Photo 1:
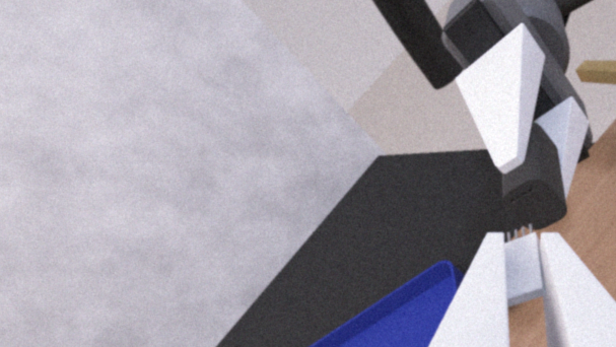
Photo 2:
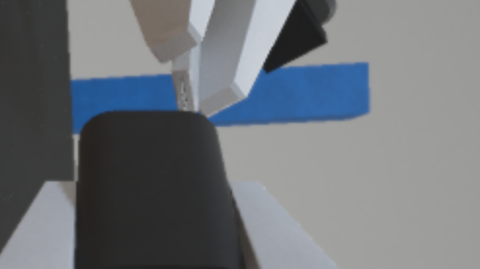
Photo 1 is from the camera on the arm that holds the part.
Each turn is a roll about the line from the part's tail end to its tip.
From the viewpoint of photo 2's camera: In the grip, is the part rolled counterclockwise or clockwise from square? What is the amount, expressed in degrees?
clockwise, 25°

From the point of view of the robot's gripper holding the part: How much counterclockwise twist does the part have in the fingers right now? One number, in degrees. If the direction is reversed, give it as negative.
+25

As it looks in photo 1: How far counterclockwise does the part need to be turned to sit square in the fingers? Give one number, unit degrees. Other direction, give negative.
-25
